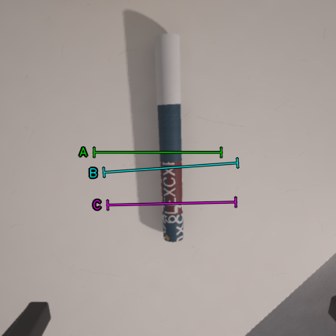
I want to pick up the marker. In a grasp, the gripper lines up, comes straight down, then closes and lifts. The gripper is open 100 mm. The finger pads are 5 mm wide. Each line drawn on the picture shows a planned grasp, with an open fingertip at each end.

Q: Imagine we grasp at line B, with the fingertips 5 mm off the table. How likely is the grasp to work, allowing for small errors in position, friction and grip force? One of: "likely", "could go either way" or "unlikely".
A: likely
